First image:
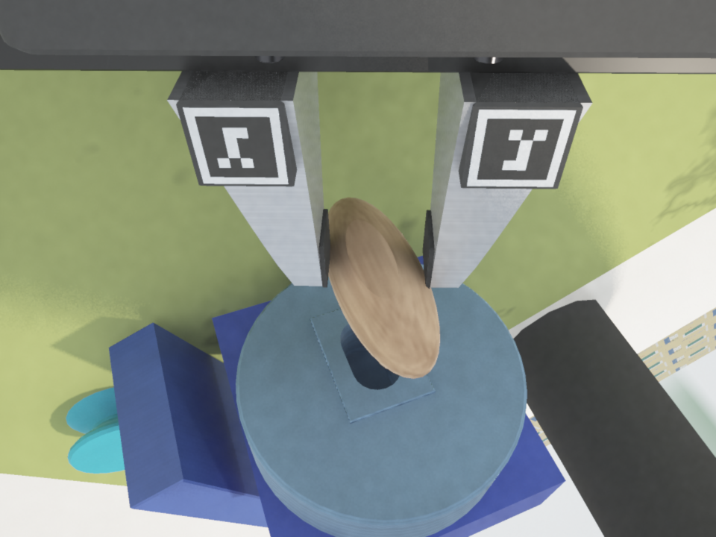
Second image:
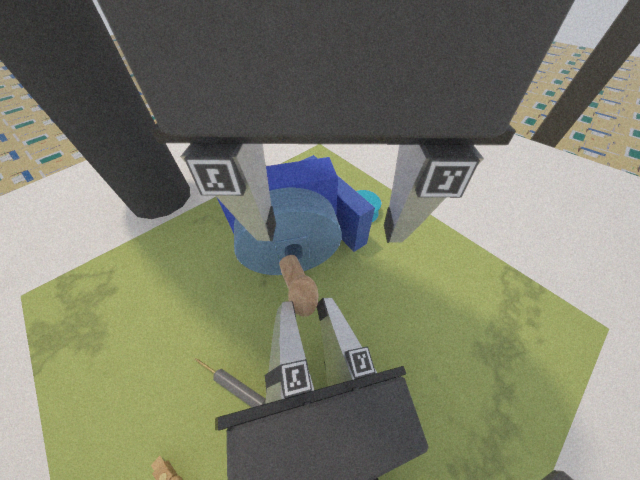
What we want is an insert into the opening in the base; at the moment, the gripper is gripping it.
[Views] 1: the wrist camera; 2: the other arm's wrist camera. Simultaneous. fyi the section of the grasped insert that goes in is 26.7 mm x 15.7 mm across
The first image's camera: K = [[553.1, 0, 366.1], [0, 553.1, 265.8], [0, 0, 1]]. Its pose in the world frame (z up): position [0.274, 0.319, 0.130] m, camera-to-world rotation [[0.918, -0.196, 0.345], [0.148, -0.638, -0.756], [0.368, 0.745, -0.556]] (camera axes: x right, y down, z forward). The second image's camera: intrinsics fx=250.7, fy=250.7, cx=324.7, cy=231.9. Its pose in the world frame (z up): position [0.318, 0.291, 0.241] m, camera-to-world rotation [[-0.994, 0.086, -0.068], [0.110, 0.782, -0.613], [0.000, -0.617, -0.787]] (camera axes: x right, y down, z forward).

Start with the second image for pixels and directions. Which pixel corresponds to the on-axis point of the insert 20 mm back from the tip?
(297,282)

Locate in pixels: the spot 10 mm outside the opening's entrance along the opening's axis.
(295,261)

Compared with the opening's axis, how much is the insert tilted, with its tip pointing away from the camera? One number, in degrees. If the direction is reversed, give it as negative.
1

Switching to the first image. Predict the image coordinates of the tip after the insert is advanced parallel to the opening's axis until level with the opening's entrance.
(390,352)

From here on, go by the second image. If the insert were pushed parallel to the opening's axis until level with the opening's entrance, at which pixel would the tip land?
(286,252)

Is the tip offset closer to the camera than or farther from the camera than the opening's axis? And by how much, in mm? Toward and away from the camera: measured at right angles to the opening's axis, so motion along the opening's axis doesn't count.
2 mm closer

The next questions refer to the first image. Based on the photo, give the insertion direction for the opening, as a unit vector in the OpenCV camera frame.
[-0.03, 0.61, 0.79]

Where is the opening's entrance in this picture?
(370,352)

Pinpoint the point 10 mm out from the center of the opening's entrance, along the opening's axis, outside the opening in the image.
(371,337)

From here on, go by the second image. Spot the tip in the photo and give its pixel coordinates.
(288,264)

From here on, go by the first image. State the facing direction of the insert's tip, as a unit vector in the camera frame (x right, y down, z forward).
[0.16, 0.52, 0.84]

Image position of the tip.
(393,333)

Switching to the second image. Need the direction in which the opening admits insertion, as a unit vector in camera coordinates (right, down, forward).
[-0.23, -0.77, 0.60]

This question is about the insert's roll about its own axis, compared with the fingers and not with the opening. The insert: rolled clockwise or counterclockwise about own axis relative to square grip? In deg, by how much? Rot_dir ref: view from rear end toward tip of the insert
22° counterclockwise

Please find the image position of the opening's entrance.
(293,252)

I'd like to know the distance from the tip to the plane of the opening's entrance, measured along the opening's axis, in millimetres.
12

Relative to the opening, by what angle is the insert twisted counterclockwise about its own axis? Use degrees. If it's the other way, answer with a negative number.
-1

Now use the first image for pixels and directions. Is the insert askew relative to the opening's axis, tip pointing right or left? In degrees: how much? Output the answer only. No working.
10° right

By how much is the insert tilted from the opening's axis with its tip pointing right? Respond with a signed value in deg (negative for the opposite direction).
10
